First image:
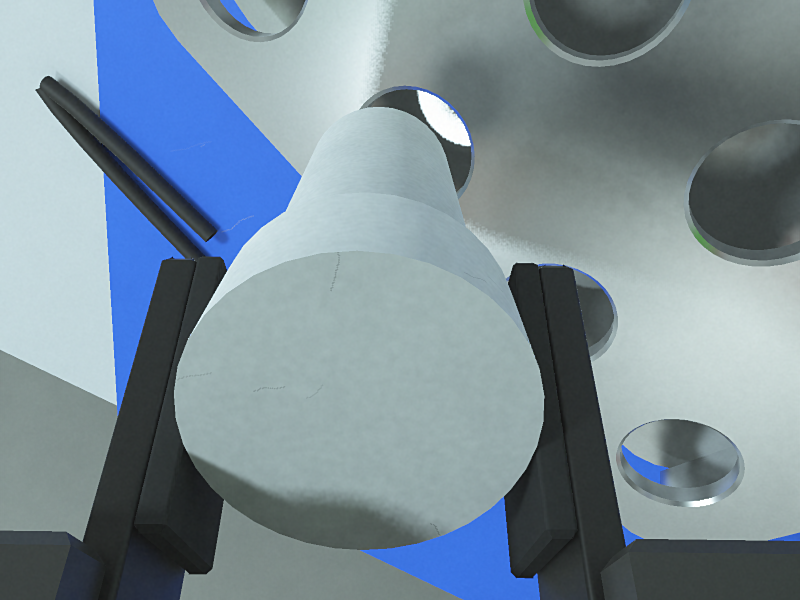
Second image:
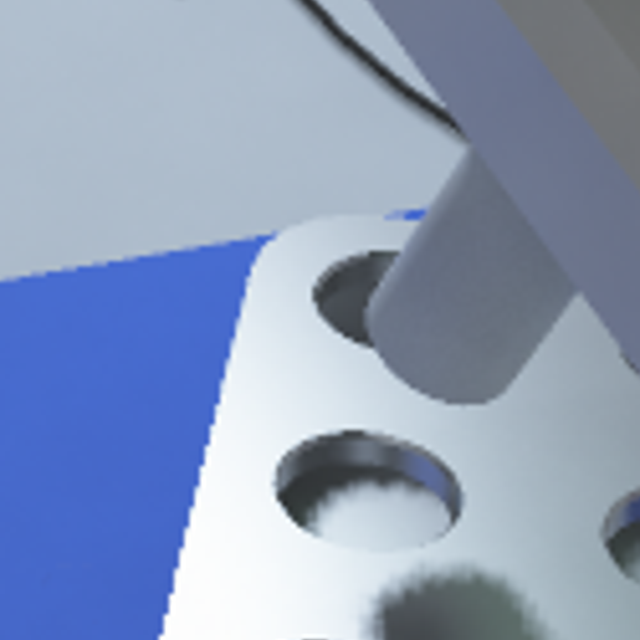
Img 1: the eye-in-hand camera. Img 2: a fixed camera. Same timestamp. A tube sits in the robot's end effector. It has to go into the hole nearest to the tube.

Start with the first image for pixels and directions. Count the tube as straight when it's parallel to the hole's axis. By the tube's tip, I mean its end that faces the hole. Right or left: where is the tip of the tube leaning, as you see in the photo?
left

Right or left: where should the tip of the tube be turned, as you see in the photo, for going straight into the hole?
right

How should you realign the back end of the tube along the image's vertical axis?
Tilt it down

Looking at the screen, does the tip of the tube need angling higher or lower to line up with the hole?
Higher

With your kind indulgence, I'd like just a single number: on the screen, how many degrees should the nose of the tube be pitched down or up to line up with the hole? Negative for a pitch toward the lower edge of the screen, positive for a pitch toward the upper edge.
+5°

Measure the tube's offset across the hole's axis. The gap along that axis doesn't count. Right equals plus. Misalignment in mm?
3.6 mm

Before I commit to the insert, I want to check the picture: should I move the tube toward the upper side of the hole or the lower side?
Move it toward the lower side in the picture.

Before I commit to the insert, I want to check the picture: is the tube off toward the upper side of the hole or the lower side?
It's off toward the upper side in the picture.

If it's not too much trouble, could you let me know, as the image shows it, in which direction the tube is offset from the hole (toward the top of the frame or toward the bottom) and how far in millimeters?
Toward the top of the frame, 5.2 mm
